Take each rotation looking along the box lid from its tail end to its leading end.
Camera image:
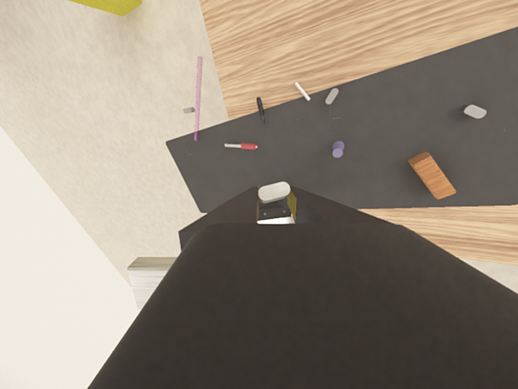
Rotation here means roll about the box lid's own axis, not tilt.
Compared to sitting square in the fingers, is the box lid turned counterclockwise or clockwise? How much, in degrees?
counterclockwise, 15°

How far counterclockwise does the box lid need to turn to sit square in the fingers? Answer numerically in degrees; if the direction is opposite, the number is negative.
-15
